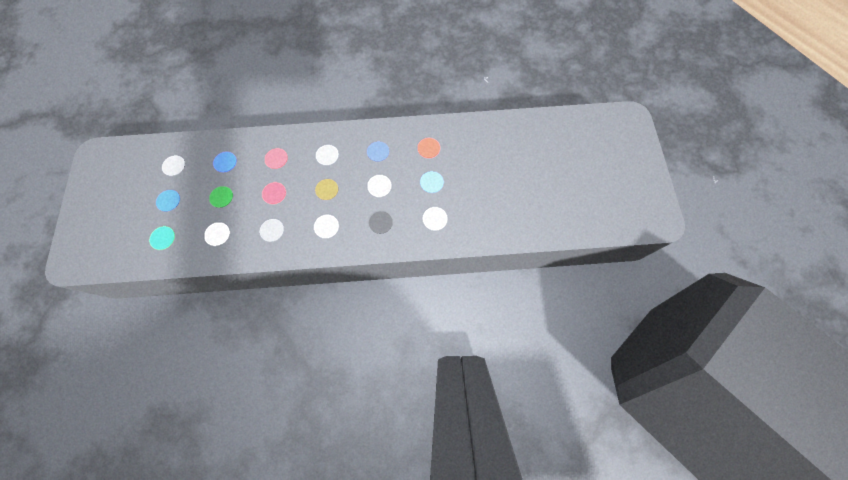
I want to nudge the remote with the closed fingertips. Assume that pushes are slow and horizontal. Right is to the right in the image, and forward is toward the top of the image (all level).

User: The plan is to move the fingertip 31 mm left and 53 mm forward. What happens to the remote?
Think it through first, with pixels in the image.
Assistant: The push goes from (460, 363) to (365, 202).
In the image, it goes mostly up.
The center of mass is at (371, 200). Projected to the push's height, it's at (373, 206).
The push's line passes through the center of mass.
Pushing up, through the center of mass, slides it with almost no turn.
Answer: It slides along with almost no turn.

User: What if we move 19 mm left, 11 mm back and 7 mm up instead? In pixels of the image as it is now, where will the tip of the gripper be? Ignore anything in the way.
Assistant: (393, 405)
